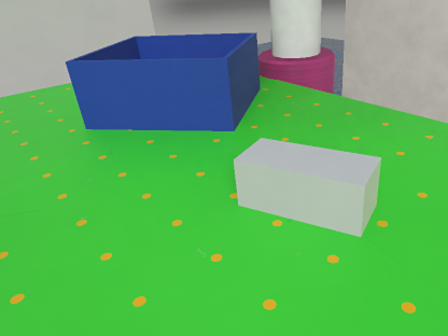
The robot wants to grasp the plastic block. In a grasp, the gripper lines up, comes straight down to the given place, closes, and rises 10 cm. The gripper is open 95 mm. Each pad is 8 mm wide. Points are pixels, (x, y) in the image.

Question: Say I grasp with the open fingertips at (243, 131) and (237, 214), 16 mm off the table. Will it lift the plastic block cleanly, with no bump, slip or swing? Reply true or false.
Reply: false
